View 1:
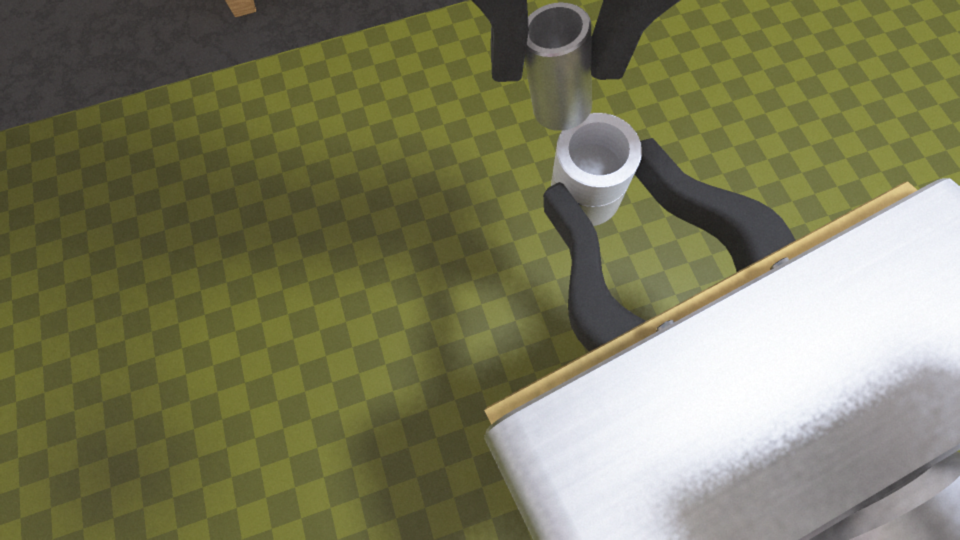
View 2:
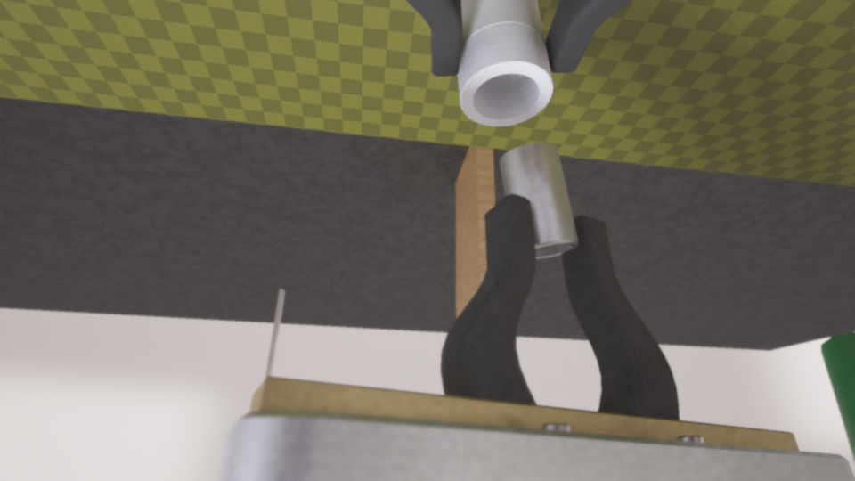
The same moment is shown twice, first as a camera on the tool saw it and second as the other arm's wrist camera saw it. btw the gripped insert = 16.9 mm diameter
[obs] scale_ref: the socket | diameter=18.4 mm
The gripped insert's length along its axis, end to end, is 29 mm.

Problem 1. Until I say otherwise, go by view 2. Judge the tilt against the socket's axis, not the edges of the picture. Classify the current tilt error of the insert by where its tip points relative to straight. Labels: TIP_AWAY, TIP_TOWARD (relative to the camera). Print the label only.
TIP_TOWARD

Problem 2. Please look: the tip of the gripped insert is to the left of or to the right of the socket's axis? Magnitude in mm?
right, 4.0 mm

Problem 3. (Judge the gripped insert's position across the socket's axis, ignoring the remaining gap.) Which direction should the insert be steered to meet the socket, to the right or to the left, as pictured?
It should be steered to the left.

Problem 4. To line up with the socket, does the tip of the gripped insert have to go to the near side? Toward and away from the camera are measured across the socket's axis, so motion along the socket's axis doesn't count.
yes

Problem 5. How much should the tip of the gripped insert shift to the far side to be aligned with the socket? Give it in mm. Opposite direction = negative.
-13.2

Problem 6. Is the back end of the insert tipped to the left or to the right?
right

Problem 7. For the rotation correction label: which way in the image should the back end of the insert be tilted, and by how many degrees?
Left, 3°

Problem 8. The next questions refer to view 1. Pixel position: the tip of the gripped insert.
[562, 106]

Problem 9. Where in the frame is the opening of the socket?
[599, 148]

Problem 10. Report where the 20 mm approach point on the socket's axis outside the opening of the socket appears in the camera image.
[610, 109]

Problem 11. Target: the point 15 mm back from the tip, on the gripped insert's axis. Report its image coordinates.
[558, 68]

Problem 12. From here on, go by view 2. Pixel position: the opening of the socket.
[505, 98]

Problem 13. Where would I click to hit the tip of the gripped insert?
[528, 156]

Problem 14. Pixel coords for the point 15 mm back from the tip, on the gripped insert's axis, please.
[537, 204]

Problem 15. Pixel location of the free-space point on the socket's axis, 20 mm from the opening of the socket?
[513, 158]

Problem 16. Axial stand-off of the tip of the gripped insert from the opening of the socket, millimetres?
11.7 mm

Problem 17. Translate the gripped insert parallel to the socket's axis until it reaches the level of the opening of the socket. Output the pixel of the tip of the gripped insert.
[523, 124]

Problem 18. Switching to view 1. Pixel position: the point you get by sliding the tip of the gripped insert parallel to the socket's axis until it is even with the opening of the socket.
[559, 129]

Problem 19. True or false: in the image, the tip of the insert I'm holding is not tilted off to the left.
True
